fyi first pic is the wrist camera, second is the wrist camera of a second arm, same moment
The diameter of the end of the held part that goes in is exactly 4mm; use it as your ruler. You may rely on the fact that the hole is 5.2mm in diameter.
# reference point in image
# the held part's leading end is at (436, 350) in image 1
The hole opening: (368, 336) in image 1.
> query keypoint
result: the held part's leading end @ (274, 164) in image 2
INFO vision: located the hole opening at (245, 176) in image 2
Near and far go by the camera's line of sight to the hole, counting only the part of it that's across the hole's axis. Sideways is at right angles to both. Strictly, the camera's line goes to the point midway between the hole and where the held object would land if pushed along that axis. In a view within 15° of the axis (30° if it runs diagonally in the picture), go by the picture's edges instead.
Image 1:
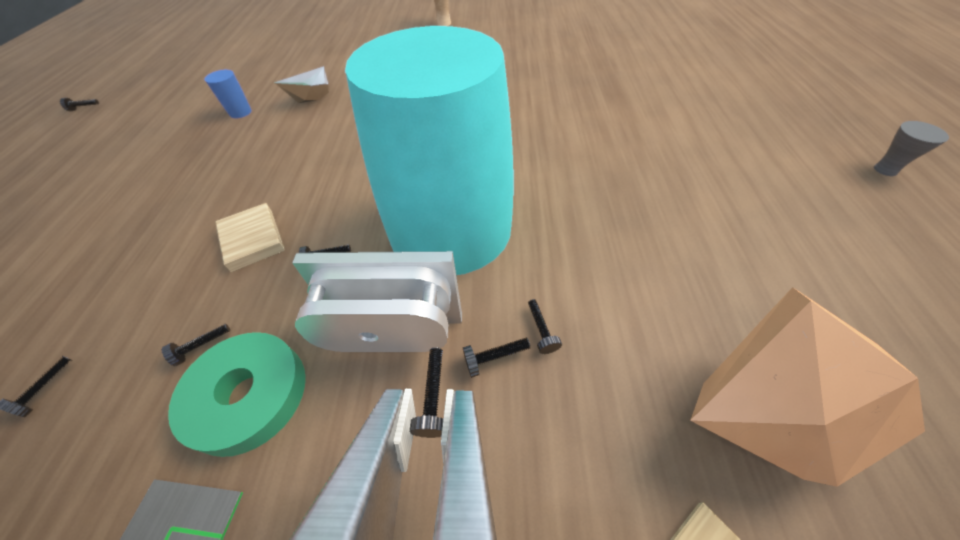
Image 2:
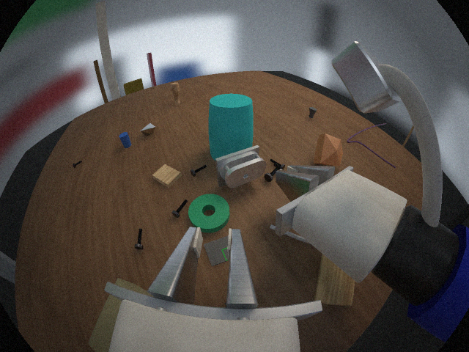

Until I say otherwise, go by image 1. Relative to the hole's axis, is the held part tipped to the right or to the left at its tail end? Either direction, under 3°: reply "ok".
ok
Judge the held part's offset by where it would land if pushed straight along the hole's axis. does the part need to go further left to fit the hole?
yes
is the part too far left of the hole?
no
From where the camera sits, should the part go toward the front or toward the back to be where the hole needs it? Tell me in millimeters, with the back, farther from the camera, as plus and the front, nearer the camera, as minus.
+24.2 mm
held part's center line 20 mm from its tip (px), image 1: (429, 422)
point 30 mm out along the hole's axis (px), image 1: (348, 426)
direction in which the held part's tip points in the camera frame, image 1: [0.02, -0.80, 0.60]
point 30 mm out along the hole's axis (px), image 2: (261, 194)
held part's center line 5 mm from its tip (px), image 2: (277, 166)
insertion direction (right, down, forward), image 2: [-0.49, -0.64, 0.60]
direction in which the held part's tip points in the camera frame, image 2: [-0.49, -0.64, 0.60]
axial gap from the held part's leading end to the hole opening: 0.0130 m
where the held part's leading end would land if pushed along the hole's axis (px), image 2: (267, 157)
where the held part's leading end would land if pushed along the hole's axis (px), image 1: (440, 311)
